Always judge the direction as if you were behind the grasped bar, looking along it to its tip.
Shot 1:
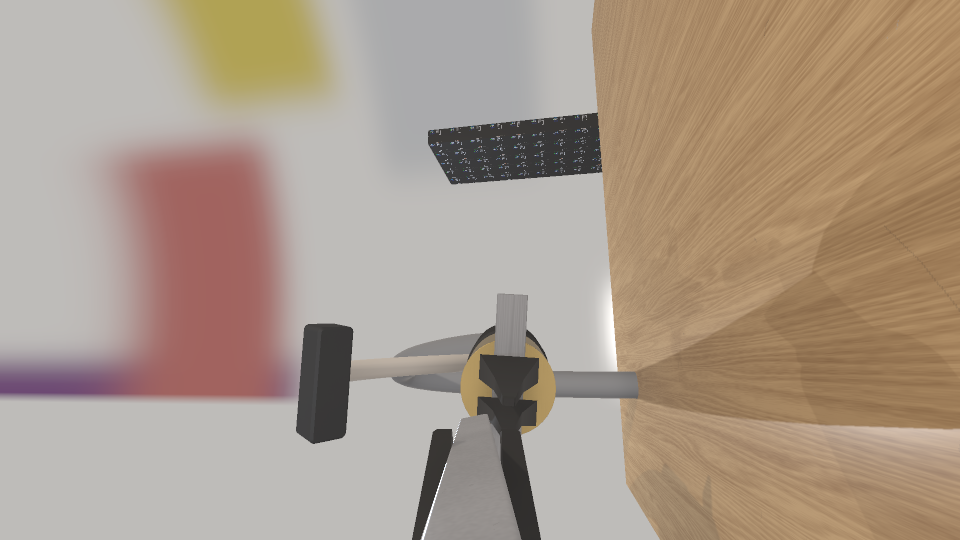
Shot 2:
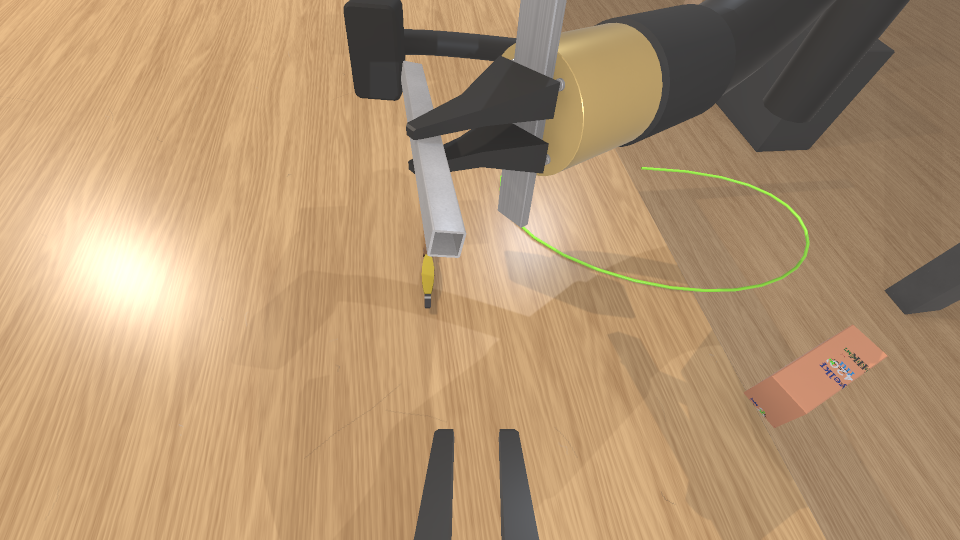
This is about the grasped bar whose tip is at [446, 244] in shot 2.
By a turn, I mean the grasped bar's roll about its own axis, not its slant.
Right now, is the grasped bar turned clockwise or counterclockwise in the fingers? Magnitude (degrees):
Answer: counterclockwise, 11°
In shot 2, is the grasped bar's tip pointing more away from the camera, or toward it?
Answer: toward
